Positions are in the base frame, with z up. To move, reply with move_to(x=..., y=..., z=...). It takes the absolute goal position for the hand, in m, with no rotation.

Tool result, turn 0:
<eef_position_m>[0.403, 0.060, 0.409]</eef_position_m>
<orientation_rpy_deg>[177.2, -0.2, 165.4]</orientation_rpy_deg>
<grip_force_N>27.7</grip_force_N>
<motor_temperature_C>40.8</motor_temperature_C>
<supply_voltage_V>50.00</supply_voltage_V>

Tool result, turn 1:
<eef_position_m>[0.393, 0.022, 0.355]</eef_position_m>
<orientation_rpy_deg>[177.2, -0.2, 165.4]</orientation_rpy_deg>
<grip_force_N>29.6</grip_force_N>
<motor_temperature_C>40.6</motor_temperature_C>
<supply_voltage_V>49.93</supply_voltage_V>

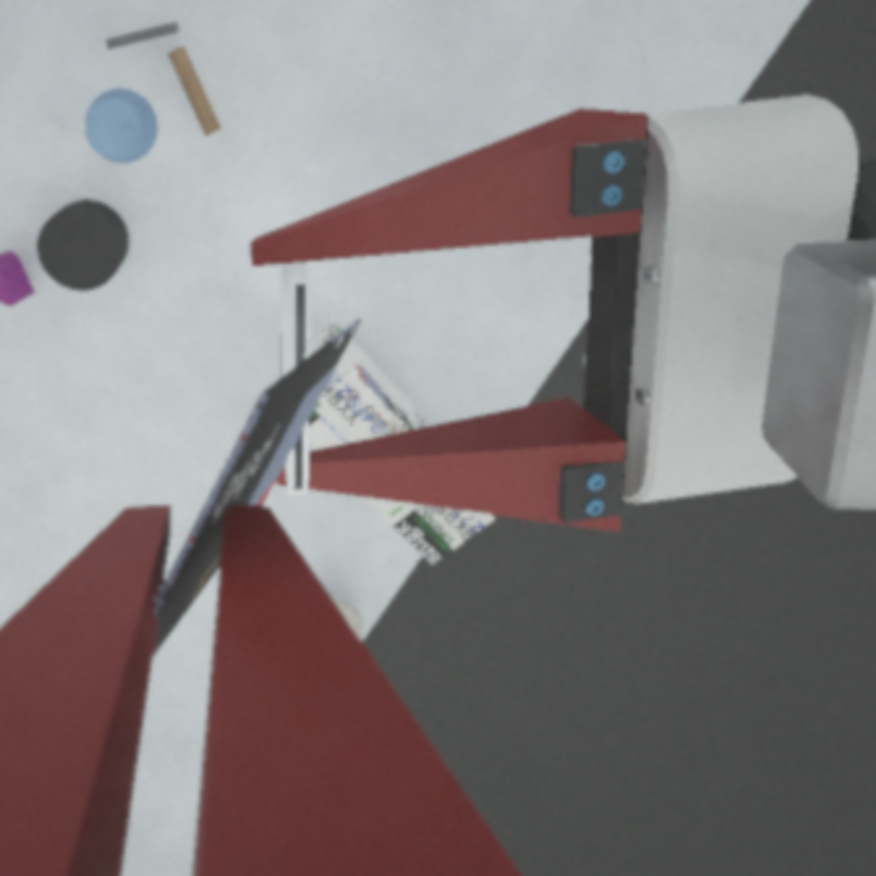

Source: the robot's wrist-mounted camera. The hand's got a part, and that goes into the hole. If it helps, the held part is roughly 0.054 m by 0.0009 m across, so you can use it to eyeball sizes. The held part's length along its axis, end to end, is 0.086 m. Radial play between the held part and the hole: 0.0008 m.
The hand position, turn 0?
[0.403, 0.060, 0.409]
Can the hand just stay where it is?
move_to(x=0.393, y=0.022, z=0.355)
